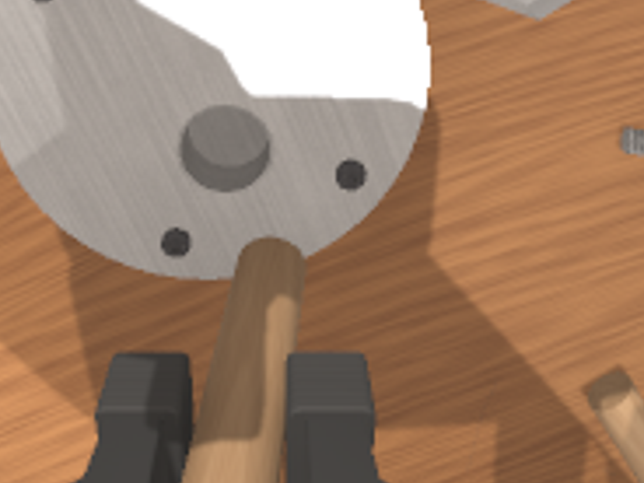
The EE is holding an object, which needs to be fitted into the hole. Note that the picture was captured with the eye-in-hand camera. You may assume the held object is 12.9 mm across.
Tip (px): (271, 266)
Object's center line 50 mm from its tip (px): (233, 465)
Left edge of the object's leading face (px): (237, 262)
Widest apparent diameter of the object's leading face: 69 px
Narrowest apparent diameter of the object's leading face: 58 px
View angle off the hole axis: 18°
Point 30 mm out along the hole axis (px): (212, 213)
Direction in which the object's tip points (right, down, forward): [0.10, -0.66, 0.75]
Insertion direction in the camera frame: [0.00, -0.56, 0.83]
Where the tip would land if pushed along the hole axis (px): (271, 254)
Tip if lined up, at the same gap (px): (222, 161)
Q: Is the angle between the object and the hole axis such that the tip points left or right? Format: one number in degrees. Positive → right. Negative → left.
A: +5
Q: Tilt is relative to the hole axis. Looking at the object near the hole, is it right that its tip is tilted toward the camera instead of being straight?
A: Yes
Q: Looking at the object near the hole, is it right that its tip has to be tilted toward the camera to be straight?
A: No
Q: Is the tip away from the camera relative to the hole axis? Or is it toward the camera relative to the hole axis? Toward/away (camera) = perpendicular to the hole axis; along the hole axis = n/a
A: Away
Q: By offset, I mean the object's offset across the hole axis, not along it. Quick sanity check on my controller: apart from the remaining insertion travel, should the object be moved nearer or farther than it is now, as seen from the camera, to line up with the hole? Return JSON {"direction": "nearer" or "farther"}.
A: {"direction": "nearer"}
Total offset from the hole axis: 0.022 m
